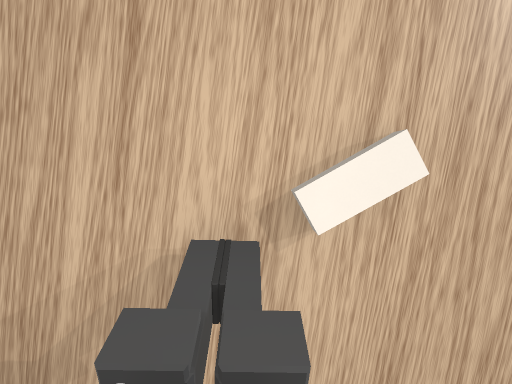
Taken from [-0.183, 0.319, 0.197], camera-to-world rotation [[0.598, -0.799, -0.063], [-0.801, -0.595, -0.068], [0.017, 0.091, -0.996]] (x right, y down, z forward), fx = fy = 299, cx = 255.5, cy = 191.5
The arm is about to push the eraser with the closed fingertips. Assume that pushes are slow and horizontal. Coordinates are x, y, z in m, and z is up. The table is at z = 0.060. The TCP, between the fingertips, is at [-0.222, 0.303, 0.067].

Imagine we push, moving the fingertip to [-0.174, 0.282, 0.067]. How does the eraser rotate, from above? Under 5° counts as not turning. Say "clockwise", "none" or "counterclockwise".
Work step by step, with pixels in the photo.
The push goes from [225, 256] to [328, 198].
In the photo, it goes mostly right.
The center of mass is at [357, 182].
The push's line passes through the center of mass.
Pushing right, through the center of mass, slides it with almost no turn.
Answer: none

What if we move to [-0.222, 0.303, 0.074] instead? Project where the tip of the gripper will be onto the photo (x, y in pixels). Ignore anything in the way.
[224, 262]
